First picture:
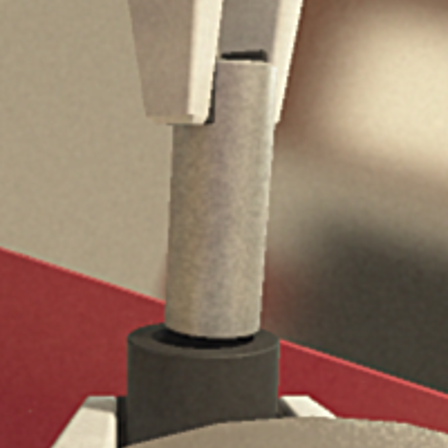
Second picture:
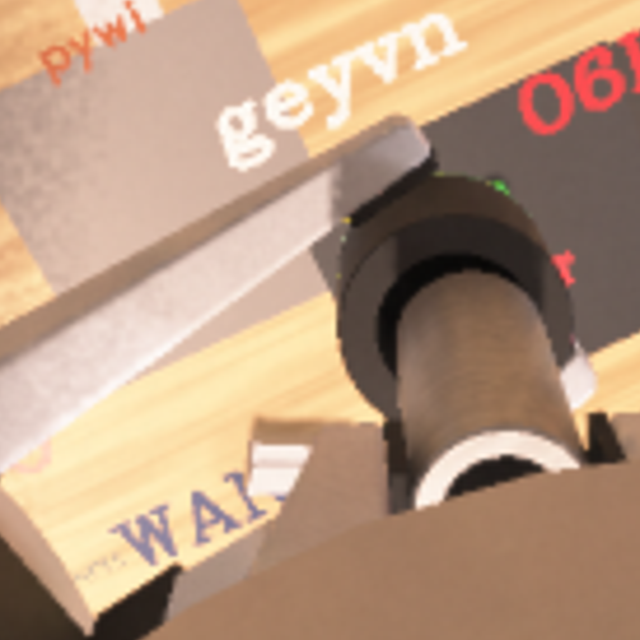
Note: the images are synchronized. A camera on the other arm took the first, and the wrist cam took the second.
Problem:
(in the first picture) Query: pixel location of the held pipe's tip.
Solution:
[211, 324]
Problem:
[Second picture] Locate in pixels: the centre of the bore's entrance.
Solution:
[455, 329]
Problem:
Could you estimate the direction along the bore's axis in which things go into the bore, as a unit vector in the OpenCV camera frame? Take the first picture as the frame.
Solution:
[0.00, 0.98, 0.20]
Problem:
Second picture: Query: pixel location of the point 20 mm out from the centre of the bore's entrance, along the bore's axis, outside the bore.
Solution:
[468, 380]
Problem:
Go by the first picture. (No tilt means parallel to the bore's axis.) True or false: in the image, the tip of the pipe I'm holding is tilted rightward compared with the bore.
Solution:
False
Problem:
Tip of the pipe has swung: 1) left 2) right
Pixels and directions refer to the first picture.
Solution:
1
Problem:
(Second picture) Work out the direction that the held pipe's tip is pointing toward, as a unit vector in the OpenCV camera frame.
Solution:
[0.01, -0.31, 0.95]
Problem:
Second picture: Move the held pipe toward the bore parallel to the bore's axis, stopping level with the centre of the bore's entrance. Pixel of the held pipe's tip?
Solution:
[468, 336]
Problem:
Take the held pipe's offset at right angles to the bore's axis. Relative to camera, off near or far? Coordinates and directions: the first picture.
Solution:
Far
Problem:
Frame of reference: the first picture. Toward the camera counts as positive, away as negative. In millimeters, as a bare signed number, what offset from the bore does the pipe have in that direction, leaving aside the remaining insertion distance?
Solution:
-1
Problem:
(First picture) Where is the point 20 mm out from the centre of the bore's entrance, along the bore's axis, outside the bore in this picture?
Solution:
[204, 232]
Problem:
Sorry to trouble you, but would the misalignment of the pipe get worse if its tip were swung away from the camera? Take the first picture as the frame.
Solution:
Yes
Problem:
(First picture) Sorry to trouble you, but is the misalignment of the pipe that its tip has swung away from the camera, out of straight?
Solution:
Yes
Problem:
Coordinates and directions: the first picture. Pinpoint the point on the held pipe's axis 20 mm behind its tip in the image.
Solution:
[217, 221]
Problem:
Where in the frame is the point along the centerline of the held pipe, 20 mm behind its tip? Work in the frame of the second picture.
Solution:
[482, 403]
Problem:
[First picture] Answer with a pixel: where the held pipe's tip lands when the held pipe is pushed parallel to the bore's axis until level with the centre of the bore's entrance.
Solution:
[211, 335]
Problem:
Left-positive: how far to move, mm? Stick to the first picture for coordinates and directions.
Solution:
2 mm
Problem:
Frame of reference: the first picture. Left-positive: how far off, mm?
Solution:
-2 mm
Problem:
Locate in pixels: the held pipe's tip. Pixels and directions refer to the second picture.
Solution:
[470, 341]
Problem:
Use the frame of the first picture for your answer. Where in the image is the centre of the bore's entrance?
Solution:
[202, 336]
